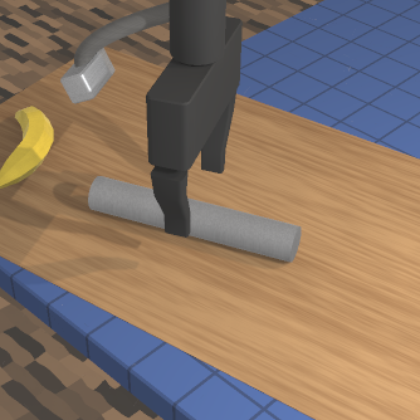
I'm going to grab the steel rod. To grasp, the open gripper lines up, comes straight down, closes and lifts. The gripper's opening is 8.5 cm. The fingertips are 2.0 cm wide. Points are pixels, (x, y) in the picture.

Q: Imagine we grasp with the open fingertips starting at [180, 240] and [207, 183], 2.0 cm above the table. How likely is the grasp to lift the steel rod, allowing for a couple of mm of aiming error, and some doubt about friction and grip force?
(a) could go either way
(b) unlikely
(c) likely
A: a
